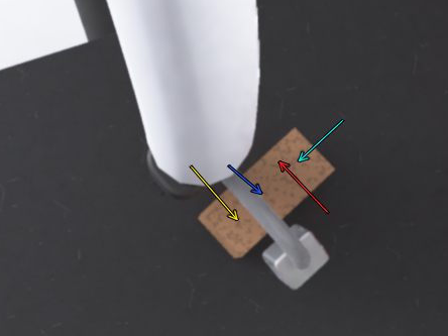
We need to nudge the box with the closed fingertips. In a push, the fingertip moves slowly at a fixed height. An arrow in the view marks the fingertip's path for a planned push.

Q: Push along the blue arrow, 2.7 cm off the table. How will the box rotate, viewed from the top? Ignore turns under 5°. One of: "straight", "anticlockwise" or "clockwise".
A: straight
